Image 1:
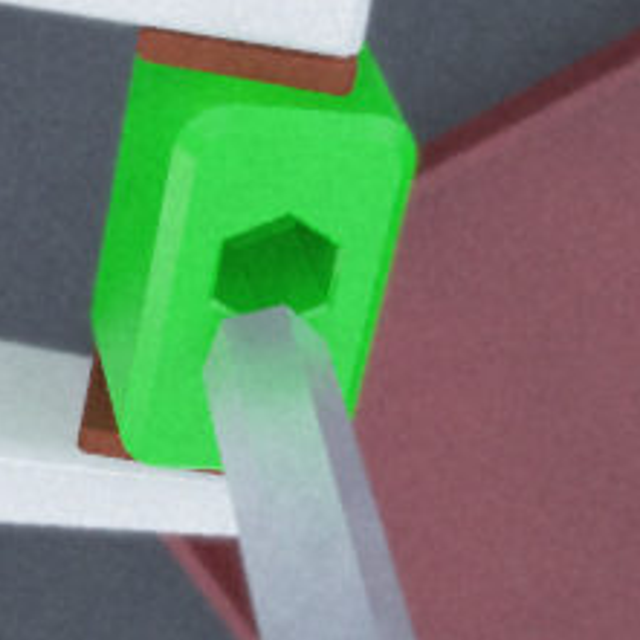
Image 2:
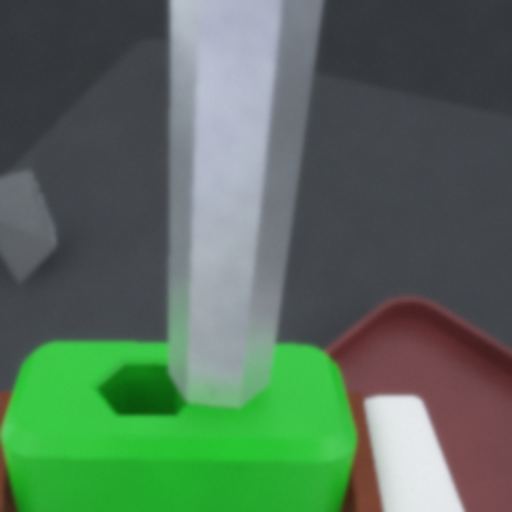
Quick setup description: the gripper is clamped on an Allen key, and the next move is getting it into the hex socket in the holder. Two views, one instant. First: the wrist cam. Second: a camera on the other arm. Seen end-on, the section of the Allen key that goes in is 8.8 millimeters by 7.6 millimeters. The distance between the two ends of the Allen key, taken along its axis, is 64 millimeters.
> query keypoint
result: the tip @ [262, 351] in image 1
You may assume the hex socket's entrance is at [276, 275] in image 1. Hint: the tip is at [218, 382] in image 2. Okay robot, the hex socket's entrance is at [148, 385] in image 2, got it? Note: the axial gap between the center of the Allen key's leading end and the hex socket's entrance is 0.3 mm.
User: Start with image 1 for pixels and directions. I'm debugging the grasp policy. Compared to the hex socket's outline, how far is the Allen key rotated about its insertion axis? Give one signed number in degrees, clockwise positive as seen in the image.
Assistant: 8°

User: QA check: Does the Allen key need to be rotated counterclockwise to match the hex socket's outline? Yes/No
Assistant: Yes

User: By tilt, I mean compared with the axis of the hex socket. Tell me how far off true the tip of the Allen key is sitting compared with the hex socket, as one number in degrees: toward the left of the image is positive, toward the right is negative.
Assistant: -3°

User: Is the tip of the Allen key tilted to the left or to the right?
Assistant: The tip is tilted to the right.

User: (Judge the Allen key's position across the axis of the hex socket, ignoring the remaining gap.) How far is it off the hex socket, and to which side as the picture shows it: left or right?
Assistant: 2.6 mm to the left

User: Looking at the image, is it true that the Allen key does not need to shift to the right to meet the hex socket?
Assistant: No

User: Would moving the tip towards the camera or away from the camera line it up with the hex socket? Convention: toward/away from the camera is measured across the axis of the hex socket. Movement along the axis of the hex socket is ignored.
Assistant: towards

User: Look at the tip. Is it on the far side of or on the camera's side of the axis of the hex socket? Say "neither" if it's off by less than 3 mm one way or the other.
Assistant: far side
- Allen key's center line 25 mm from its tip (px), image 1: [324, 588]
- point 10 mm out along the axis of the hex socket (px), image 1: [308, 359]
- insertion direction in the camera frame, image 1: [-0.24, -0.57, 0.78]
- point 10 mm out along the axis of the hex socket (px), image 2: [145, 275]
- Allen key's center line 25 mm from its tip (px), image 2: [242, 41]
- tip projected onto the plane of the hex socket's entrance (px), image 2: [217, 385]
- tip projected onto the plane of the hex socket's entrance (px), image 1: [262, 349]
